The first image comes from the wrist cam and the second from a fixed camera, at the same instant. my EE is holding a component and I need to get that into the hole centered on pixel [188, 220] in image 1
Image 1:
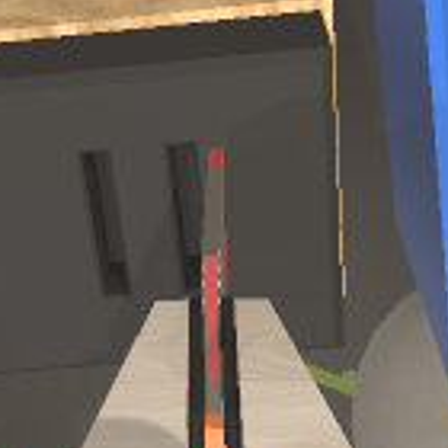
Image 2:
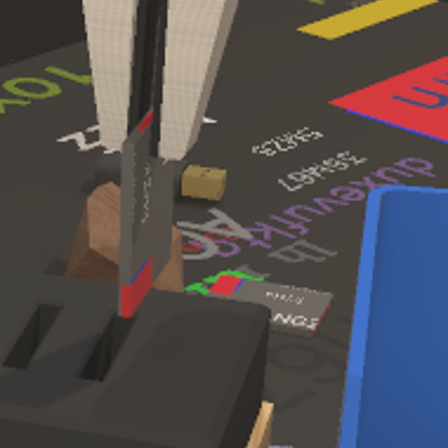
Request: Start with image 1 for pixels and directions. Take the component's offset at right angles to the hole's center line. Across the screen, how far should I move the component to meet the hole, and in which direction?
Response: 4.5 mm to the left

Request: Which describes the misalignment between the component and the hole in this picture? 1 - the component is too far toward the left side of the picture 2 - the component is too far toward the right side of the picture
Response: 2

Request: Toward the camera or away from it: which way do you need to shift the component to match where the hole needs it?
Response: Away

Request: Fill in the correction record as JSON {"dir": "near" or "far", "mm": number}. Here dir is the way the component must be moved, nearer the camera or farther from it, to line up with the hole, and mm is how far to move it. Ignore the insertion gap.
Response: {"dir": "far", "mm": 5.0}

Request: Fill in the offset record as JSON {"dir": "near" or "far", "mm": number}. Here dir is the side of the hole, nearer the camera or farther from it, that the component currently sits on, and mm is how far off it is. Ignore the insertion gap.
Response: {"dir": "near", "mm": 5.0}

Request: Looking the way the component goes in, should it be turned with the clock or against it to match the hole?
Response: Against it

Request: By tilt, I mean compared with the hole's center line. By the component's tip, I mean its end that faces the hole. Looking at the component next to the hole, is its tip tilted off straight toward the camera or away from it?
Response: Its tip is tilted off toward the camera.

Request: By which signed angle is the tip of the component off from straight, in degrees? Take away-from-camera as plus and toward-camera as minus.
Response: -1.7°

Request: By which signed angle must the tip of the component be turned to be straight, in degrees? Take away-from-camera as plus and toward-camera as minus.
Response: +1.7°
